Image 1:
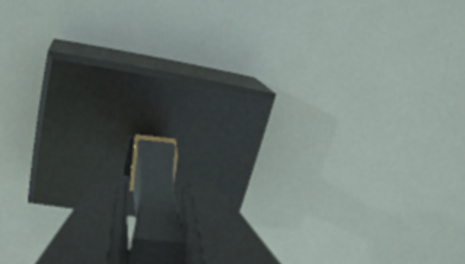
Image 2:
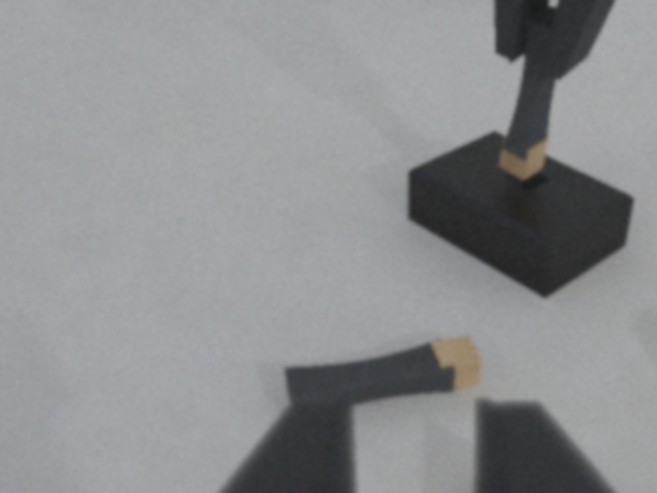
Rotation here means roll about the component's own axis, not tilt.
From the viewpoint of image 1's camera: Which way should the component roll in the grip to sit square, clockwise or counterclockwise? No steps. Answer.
Counterclockwise
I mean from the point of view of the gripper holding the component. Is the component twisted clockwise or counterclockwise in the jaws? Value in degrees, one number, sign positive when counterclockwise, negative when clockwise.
-8
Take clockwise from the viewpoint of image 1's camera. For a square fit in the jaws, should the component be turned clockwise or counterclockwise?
Counterclockwise
